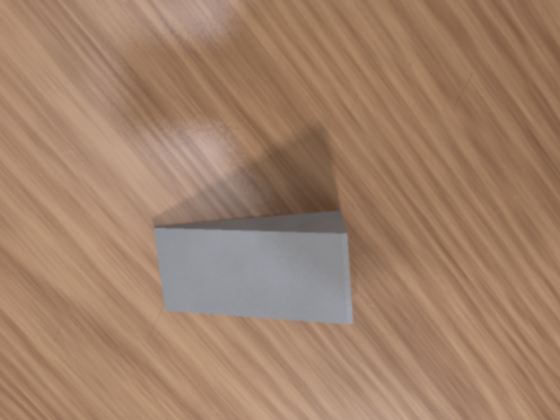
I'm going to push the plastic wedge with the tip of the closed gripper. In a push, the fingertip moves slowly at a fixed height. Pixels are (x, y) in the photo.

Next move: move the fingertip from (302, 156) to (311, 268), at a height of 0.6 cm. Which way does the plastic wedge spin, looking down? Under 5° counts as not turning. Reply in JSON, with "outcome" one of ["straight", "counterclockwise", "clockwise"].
{"outcome": "clockwise"}
